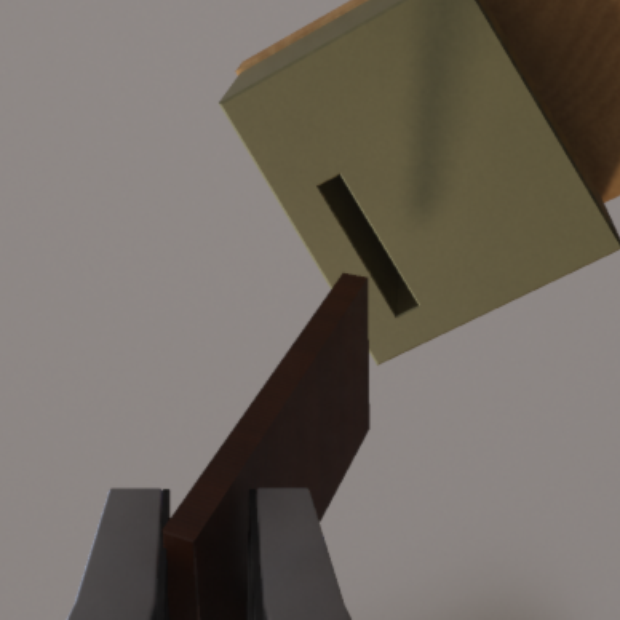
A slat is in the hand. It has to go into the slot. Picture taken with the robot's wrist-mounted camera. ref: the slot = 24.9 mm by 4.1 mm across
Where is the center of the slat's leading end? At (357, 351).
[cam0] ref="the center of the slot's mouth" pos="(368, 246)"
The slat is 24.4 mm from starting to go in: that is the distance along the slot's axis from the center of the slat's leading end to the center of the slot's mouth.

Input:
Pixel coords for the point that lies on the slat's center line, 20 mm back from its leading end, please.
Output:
(305, 436)
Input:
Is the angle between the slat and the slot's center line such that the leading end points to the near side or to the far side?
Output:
Near side
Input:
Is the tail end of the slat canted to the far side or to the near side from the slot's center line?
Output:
Far side
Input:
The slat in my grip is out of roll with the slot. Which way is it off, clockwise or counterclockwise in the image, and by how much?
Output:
Clockwise, by 31.2°.
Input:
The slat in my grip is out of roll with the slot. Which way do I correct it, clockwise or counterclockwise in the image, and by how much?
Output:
Counterclockwise, by 31.2°.
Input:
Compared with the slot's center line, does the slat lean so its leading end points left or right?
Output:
Right
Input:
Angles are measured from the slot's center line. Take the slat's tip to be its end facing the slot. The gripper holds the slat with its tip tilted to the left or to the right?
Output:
The tip is tilted to the right.
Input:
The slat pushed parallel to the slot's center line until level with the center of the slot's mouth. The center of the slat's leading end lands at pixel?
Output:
(365, 282)
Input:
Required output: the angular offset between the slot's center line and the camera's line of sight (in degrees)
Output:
21.2
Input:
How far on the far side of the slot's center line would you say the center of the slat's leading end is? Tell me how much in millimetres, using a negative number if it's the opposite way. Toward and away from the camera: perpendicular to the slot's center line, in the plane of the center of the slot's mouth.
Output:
6
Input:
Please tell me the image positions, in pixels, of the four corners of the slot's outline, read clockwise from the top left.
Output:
(317, 186), (339, 174), (419, 305), (396, 316)
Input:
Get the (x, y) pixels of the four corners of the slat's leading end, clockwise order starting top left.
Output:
(343, 271), (368, 276), (370, 428), (346, 422)
